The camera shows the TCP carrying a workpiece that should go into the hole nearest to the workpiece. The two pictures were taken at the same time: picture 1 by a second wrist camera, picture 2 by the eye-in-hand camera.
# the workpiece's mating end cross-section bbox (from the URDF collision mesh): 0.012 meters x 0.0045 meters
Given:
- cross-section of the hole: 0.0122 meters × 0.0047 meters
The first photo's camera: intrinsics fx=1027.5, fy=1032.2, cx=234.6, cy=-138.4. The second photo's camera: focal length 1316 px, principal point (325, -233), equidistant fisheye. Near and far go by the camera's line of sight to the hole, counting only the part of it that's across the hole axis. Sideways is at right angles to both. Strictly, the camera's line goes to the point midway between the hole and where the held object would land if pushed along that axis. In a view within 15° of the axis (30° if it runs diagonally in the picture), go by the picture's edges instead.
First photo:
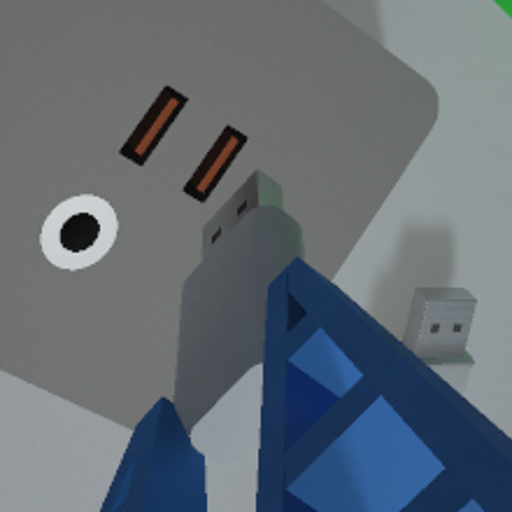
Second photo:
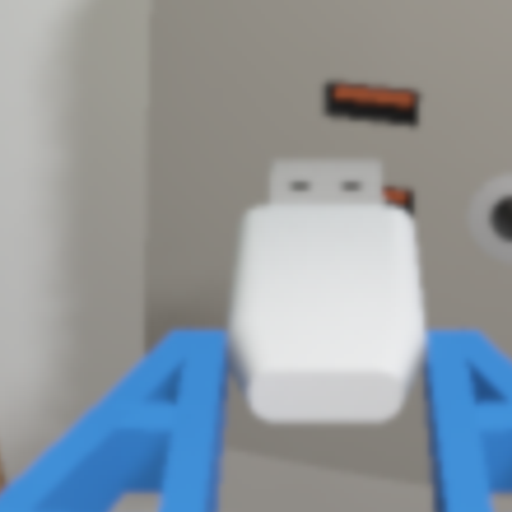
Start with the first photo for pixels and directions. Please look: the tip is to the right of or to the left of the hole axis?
Left

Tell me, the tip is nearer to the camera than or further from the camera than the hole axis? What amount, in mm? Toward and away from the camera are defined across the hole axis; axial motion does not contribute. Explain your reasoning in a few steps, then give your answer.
The first photo: tip at (242, 206), hole at (215, 164)
The second photo: tip at (325, 176), hole at (371, 103)
Let g be the gap along the axis, d the offset away from the first photo's camera, and s the offset to the right in the first photo
s ≈ -1.2 mm
In the first photo it looks 6.6 mm out along the axis: 0.55 g + 0.84 d + 0.01 s = 6.6
In the second photo it looks 9.0 mm out along the axis: 0.35 g - 0.79 d + 0.5 s = 9.0
Solving: g = 18.2 mm, d = -4.1 mm
So: Nearer, 4.1 mm

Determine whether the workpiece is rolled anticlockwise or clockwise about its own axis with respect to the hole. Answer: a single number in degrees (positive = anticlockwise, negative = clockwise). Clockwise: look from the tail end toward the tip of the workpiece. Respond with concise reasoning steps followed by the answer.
Across its tip, its midline runs from (229, 197) to (254, 216)
Matched to the hole, that would run from (229, 197) to (254, 216)
So it's rolled about 0°
So: 0

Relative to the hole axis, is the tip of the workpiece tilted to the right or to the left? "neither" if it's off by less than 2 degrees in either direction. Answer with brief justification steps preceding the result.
Tip at (242, 206)
30 mm back along its center line: (244, 363)
If it were straight, that would be at (349, 331)
The difference has a component of 101.3 px to the left
At about 9.44 px/mm, that's 101.3 / 9.44 = 10.7 mm
Its tail end leans asin(10.7 / 30) = 21° that way, so its tip points to the right
So: Right
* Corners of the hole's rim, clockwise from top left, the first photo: (227, 123), (249, 137), (203, 204), (181, 190)
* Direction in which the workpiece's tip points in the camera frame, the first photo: [0.00, -0.24, 0.97]
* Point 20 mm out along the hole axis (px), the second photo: (321, 144)
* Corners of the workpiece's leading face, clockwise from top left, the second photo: (271, 158), (380, 158), (379, 192), (271, 192)
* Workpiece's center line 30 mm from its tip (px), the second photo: (325, 345)
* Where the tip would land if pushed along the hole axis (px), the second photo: (370, 136)
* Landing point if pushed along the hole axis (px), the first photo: (195, 152)
